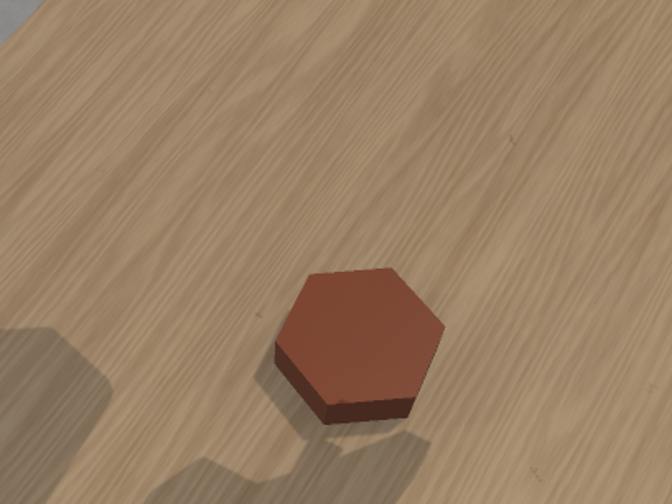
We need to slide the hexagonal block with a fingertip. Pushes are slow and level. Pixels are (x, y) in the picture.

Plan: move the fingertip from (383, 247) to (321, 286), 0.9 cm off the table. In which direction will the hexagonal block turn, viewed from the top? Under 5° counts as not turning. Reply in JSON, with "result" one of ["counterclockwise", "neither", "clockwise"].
{"result": "counterclockwise"}
